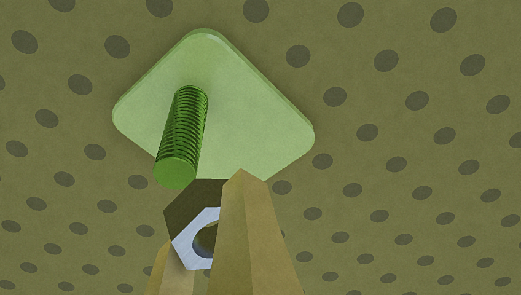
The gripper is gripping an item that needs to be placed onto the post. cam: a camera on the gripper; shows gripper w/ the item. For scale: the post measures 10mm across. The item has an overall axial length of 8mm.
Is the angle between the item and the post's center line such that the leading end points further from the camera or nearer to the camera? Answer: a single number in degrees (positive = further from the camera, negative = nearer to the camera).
+5
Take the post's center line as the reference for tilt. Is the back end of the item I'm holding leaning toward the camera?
Yes.
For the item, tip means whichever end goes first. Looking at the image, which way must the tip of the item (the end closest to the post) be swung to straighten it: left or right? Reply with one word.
right
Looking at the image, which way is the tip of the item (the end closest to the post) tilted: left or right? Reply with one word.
left
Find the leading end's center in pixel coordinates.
[207, 208]
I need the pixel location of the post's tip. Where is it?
[174, 174]
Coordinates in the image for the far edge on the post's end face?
[172, 190]
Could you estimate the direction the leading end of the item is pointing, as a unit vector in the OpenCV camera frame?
[-0.35, -0.56, 0.75]
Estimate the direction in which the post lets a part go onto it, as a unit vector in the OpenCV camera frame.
[-0.01, -0.61, 0.79]
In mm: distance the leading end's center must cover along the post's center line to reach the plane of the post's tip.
10 mm
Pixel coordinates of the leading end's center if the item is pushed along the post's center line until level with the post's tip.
[211, 175]
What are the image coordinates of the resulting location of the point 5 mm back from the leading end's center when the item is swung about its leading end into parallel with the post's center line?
[205, 227]
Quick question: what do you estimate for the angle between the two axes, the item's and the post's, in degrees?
20
